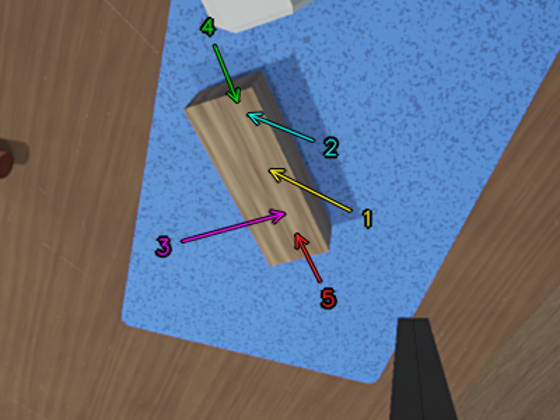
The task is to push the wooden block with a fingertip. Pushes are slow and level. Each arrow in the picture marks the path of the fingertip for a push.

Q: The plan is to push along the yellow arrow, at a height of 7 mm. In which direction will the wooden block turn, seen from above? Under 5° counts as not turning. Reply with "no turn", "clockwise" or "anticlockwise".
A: clockwise
